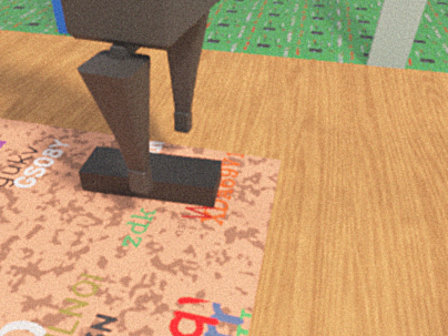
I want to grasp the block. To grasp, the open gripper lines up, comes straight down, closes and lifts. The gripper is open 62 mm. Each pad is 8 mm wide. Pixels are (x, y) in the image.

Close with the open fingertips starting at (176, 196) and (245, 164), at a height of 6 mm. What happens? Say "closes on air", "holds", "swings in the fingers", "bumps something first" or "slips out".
bumps something first
